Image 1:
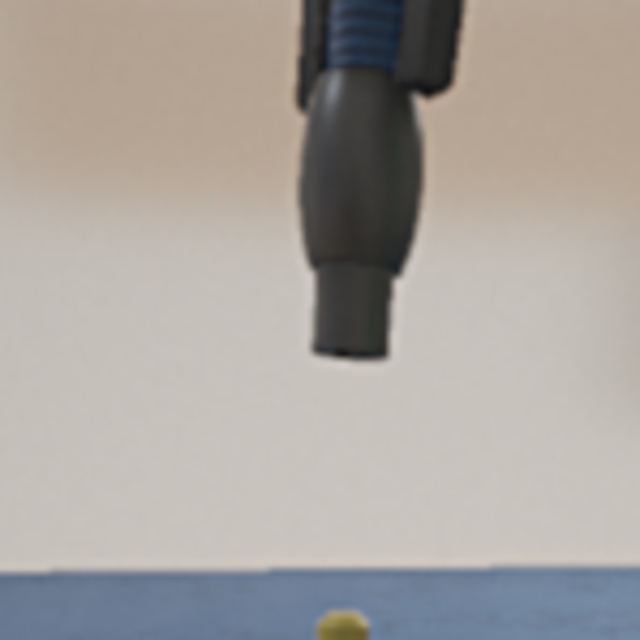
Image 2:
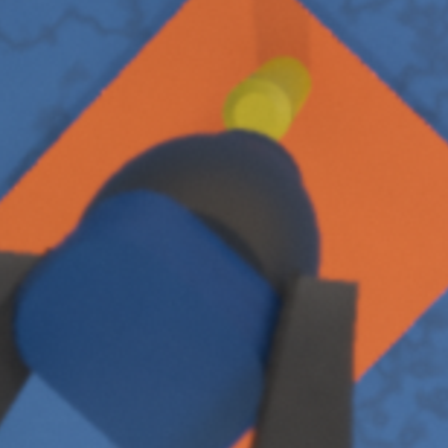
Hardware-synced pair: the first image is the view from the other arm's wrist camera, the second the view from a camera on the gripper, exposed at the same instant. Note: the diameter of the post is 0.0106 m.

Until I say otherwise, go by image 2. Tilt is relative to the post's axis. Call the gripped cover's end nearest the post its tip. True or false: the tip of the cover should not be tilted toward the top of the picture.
True

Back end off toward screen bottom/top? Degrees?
Toward screen bottom, 4°

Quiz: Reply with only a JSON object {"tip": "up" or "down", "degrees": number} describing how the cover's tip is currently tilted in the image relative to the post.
{"tip": "up", "degrees": 4}

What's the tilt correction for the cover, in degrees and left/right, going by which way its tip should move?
2° left

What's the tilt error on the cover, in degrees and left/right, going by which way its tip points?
2° right

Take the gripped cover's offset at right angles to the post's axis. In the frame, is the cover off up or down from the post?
down

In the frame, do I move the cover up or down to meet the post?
up

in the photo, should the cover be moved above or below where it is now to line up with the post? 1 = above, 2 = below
1

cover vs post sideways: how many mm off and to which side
2.5 mm, right
